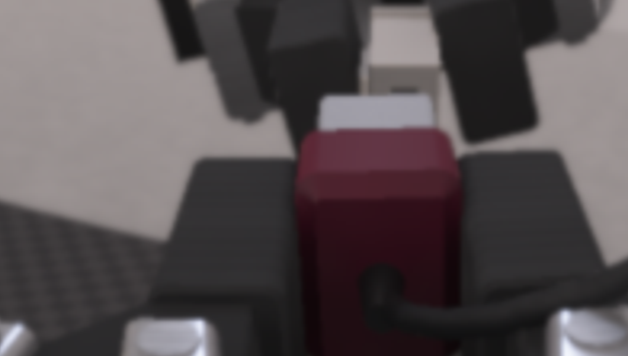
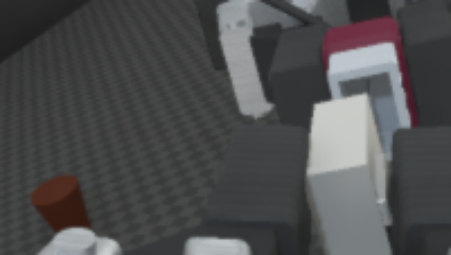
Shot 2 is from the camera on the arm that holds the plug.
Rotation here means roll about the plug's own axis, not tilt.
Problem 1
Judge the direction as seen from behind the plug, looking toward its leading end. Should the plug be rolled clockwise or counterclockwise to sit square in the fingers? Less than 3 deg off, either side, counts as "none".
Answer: Clockwise
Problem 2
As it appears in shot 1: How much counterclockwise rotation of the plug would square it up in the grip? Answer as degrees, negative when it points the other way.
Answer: +14
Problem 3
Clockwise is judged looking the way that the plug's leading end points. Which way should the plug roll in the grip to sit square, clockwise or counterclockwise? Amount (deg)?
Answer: Clockwise, 14 deg
